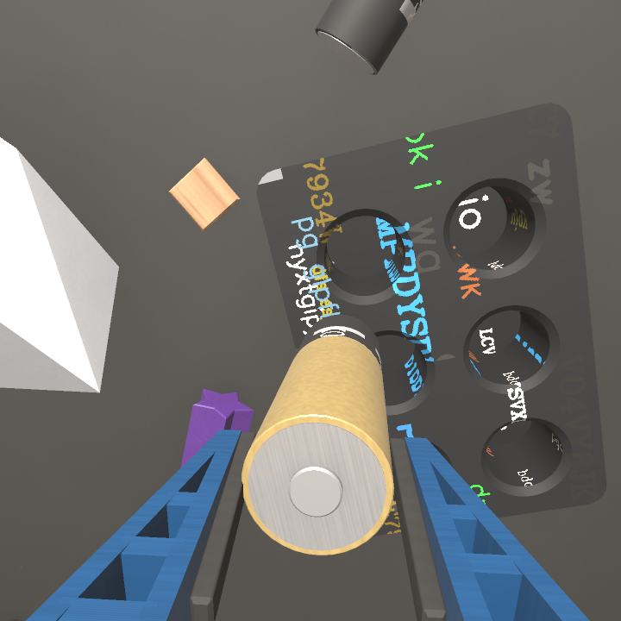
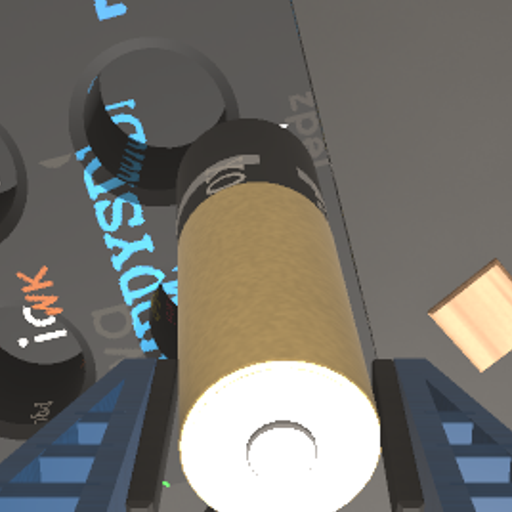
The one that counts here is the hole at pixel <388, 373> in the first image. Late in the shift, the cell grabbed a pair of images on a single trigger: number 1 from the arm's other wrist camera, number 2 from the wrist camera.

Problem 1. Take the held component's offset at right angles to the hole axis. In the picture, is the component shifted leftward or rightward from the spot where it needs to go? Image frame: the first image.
It's shifted leftward.
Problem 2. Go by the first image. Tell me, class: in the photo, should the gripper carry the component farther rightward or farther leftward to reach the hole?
It should carry it farther rightward.
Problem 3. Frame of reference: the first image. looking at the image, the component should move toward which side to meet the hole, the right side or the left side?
the right side
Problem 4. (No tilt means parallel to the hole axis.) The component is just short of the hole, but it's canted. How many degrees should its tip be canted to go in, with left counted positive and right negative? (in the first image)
+1.9°
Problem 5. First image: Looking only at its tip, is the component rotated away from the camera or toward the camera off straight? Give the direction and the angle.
Away from the camera, 5.4°
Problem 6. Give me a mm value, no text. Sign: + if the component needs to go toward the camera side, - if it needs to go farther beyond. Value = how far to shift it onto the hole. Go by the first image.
-9.9
